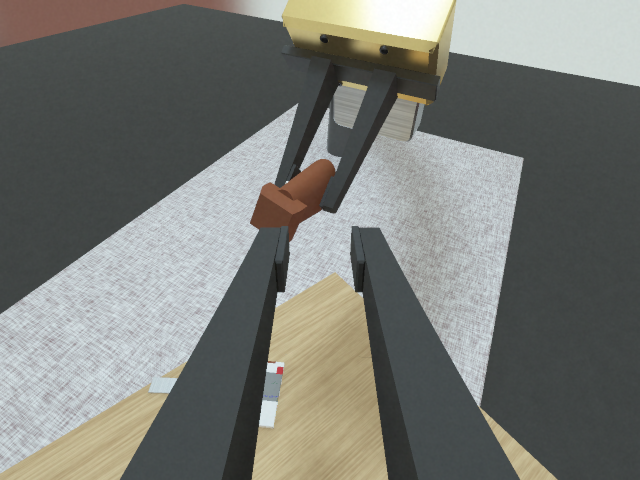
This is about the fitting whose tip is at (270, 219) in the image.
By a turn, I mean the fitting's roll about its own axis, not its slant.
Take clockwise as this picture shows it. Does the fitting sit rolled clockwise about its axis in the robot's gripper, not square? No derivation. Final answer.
Yes
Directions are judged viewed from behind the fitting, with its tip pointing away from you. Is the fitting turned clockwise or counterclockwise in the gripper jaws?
Counterclockwise
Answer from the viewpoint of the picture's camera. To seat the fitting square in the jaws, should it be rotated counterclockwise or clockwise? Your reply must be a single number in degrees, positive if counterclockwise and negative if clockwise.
+15
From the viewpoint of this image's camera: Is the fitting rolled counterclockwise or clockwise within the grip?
Clockwise
